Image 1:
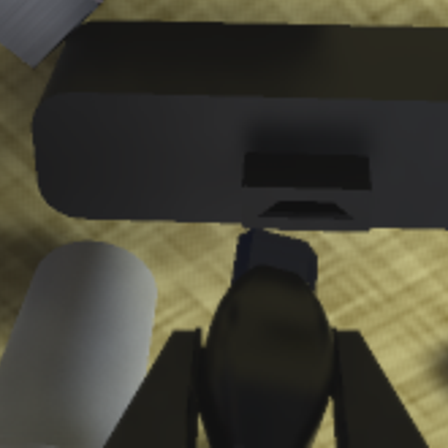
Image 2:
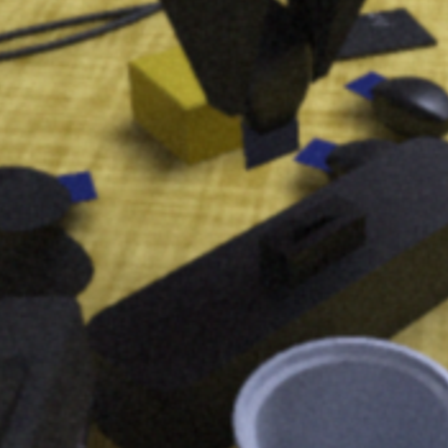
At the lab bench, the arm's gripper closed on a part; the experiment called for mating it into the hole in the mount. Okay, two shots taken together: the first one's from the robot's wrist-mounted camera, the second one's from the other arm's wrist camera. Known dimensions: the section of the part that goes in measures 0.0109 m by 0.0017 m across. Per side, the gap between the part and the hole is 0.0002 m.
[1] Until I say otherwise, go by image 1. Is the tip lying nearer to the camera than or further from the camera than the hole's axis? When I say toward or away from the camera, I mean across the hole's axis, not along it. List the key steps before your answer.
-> Image 1: tip at (279, 239), hole at (306, 209)
Image 2: tip at (270, 159), hole at (313, 224)
Let g be the gap along the axis, d the offset away from image 1's camera, and s the offset to the right in image 1
s ≈ -3.7 mm
In image 1 it looks 3.5 mm out along the axis: 0.7 g + 0.71 d + 0.01 s = 3.5
In image 2 it looks 11.0 mm out along the axis: 0.81 g - 0.4 d + 0.42 s = 11.0
Solving: g = 12.1 mm, d = -6.9 mm
So: nearer

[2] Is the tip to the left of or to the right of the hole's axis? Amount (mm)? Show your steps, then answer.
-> Tip at (279, 239), hole at (306, 209)
Gap along the axis ≈ 12.0 mm
Pushed straight in, it lands at (281, 172)
Its miss has a component of 25.0 px to the left
Scale that way ≈ 6.78 px/mm
Offset = 25.0 / 6.78 = 3.7 mm
So: 3.7 mm left

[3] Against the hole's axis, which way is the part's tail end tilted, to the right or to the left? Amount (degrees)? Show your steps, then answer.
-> Tip at (279, 239)
20 mm back along its center line: (264, 383)
If it were straight, that would be at (275, 386)
The difference has a component of 10.9 px to the left
At about 9.07 px/mm, that's 10.9 / 9.07 = 1.2 mm
Its tail end leans asin(1.2 / 20) = 3° that way, so its tip points to the right
So: 3 degrees left

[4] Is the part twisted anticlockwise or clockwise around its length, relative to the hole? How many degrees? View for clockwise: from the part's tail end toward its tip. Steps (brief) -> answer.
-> Across its tip, its midline runs from (243, 229) to (316, 248)
Matched to the hole, that would run from (242, 236) to (317, 242)
So it's rolled about 13° clockwise
So: 13 degrees clockwise

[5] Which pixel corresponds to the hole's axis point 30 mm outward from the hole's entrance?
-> (308, 413)

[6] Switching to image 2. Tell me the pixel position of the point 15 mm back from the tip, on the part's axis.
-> (264, 81)

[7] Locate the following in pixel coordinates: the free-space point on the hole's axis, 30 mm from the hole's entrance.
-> (316, 71)

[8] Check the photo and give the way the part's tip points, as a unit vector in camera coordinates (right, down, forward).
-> [0.02, 0.77, 0.64]

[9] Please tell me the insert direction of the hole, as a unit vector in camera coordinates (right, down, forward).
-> [-0.03, 0.79, 0.61]

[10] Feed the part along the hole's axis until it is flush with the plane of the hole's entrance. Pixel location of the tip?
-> (271, 217)

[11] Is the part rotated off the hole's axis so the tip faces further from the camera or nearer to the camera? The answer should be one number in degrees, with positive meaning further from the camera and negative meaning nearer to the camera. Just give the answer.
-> 2

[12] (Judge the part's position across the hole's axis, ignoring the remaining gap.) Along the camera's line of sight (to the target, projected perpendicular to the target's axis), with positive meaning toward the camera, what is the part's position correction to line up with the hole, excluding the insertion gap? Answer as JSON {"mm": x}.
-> {"mm": 2.2}

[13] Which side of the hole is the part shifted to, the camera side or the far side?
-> The far side, 2.2 mm.

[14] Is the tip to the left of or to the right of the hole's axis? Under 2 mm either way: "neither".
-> left

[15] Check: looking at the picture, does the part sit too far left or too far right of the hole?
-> Too far left
